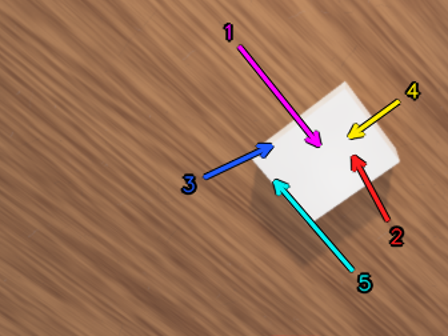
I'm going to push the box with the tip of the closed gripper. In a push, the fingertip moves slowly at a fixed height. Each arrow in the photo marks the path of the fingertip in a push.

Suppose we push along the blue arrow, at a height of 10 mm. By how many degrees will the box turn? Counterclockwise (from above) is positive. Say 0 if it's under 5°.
-11
